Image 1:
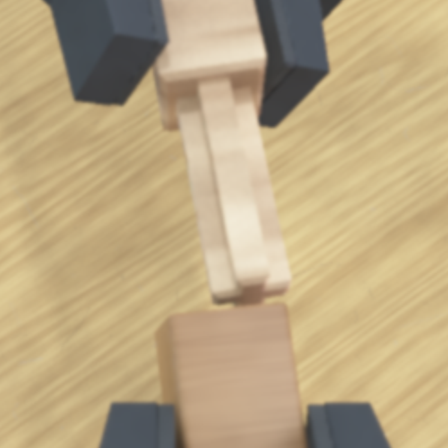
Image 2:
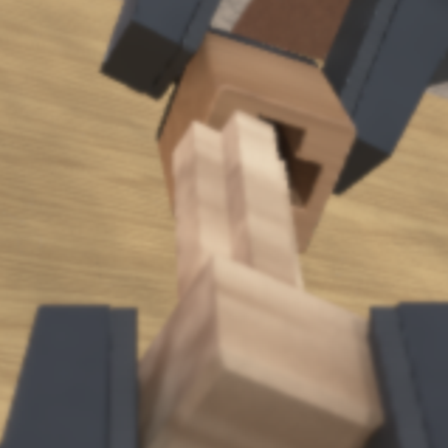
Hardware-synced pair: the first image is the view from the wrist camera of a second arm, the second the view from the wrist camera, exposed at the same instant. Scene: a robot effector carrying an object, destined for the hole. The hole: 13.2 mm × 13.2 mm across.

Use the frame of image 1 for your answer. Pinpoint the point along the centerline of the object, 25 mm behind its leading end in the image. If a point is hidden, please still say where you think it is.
[223, 153]
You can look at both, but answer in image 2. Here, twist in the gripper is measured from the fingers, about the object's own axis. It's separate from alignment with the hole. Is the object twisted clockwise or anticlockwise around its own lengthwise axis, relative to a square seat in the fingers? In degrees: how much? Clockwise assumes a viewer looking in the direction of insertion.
28° clockwise
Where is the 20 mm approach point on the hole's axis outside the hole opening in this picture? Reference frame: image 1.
[200, 190]
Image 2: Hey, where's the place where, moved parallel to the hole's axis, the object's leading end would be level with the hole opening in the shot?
[226, 147]
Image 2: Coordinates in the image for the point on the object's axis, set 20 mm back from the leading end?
[237, 252]
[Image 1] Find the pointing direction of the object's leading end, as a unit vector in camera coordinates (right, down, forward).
[0.16, 0.94, -0.31]
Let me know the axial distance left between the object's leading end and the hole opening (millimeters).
2.3
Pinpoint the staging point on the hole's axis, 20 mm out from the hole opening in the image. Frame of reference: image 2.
[288, 239]
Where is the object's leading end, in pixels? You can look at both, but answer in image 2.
[228, 153]
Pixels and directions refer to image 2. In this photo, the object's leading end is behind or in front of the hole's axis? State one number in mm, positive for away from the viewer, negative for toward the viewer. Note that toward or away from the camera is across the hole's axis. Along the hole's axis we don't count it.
-4.8
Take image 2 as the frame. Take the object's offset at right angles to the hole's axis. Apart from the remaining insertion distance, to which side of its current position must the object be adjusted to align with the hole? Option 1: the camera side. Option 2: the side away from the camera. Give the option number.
2
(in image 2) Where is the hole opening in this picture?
[263, 172]
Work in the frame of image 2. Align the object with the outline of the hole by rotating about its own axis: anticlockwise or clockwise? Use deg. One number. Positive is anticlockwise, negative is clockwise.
8
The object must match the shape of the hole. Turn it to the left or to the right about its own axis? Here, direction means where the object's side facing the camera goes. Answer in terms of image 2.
Left
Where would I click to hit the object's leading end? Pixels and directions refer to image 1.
[252, 296]
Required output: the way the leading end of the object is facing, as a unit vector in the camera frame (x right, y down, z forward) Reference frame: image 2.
[0.00, -0.55, 0.83]
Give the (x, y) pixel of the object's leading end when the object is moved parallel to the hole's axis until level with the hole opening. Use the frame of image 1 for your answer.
[254, 311]
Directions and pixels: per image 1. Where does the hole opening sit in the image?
[217, 316]
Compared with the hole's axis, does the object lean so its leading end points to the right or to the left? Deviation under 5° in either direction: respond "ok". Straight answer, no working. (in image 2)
Right
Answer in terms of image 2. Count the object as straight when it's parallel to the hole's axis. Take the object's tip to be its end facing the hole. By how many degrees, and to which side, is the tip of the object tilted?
7° to the right
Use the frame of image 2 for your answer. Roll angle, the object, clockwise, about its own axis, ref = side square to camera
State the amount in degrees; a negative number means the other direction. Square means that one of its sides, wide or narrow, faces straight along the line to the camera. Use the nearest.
34
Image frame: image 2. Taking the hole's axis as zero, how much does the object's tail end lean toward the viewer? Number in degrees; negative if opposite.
-9
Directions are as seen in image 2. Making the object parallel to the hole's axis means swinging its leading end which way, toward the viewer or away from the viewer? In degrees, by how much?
9° away
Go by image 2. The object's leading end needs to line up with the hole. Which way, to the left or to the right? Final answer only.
Right
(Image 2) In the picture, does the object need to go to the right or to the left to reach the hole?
It needs to go to the right.
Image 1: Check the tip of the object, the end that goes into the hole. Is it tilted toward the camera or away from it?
Toward the camera
